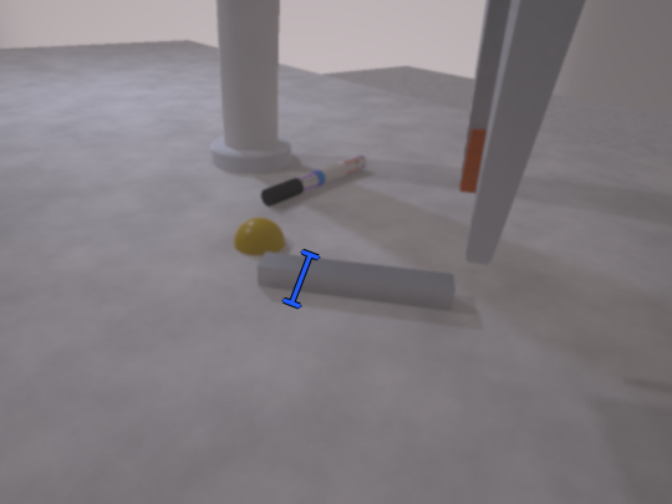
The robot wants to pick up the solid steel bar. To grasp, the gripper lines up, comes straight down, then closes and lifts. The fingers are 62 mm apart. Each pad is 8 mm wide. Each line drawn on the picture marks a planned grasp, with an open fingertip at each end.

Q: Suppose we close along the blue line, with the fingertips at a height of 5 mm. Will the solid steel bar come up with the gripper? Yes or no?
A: Yes
